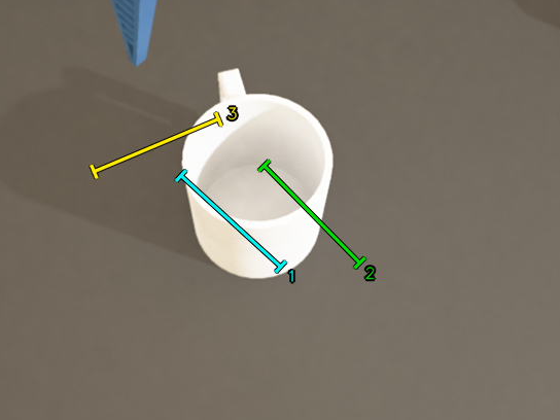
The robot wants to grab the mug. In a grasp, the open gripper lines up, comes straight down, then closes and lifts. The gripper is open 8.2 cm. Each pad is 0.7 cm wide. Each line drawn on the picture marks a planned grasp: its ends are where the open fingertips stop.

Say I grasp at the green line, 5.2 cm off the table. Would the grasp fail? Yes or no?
No
